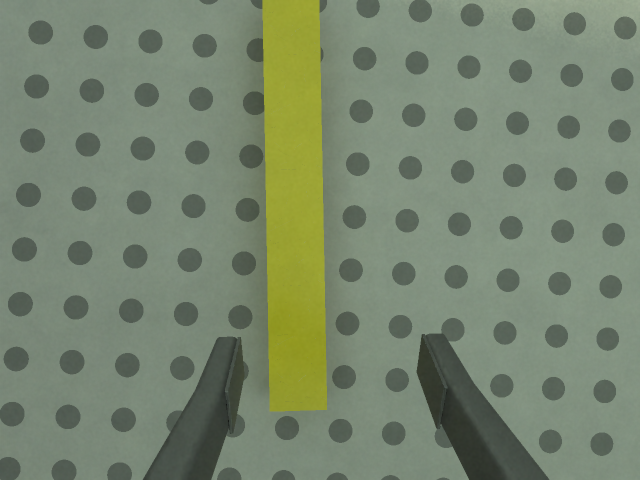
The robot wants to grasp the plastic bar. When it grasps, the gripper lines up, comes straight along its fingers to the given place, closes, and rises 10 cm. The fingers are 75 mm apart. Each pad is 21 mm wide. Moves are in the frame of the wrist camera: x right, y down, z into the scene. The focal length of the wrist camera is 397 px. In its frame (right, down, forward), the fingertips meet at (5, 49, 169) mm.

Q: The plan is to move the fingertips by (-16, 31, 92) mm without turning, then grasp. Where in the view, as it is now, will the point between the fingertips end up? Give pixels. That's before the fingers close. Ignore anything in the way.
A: (302, 361)

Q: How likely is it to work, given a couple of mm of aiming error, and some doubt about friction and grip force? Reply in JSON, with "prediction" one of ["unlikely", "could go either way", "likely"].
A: {"prediction": "likely"}
